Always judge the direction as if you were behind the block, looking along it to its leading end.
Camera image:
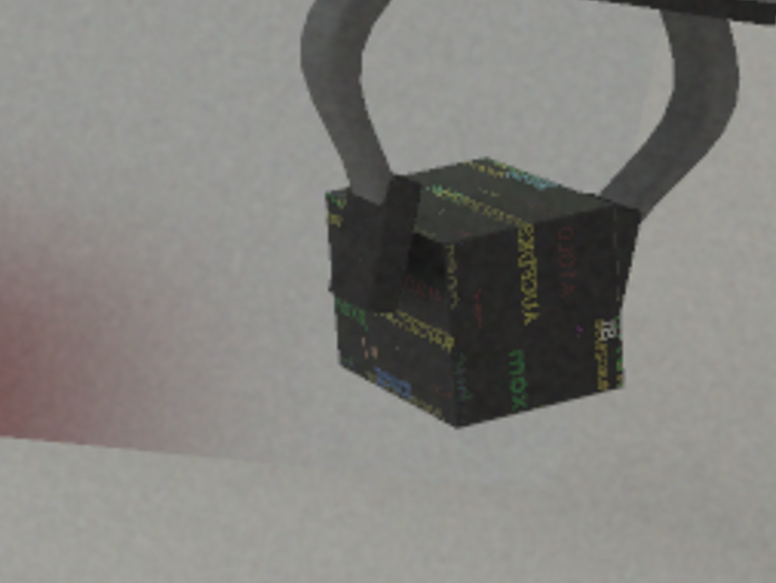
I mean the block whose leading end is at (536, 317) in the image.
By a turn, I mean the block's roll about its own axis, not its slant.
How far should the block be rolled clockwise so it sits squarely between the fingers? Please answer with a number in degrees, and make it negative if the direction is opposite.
-17.6
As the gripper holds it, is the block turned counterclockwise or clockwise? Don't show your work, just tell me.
clockwise
